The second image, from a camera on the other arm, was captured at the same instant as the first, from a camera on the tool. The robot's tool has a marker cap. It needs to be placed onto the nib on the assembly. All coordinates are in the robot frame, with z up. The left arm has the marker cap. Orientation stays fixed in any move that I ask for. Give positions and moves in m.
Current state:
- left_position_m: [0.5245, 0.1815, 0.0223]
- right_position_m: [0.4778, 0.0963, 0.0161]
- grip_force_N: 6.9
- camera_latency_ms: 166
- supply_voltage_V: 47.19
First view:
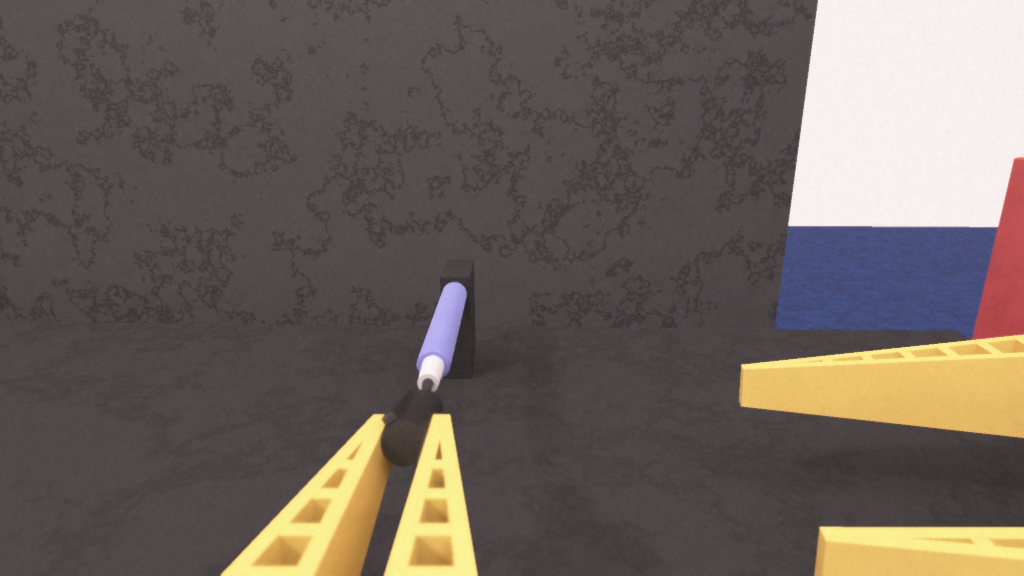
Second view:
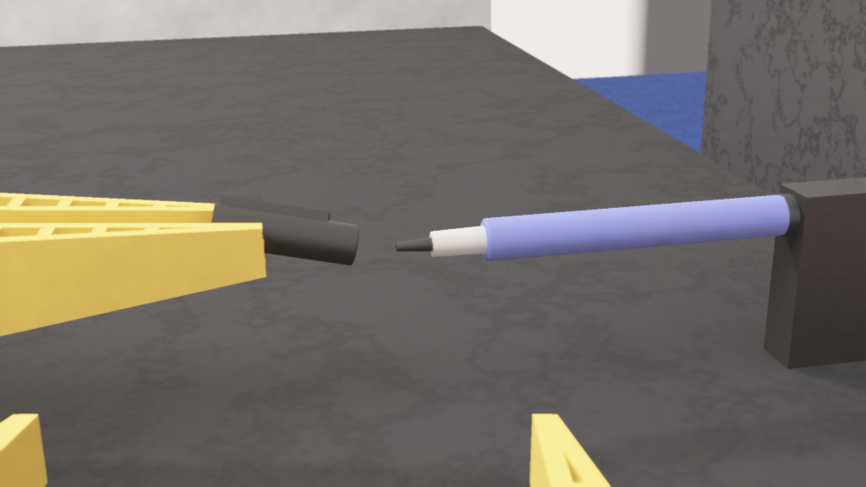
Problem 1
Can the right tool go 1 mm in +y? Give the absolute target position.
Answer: [0.4778, 0.0973, 0.0161]
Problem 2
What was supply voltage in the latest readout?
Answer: 47.19 V
